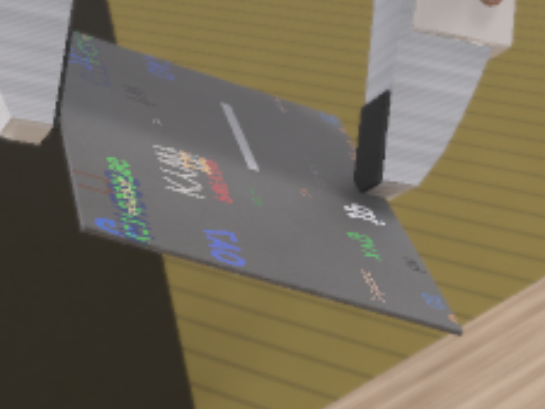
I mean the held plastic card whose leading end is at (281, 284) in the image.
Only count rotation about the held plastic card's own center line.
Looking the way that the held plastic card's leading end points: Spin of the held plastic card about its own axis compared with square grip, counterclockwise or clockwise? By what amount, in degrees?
8° counterclockwise
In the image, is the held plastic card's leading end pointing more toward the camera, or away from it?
Toward
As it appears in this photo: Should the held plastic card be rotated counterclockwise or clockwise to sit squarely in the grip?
Counterclockwise
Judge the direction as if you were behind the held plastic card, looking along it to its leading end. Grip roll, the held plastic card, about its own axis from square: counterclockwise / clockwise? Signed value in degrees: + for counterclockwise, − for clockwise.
8
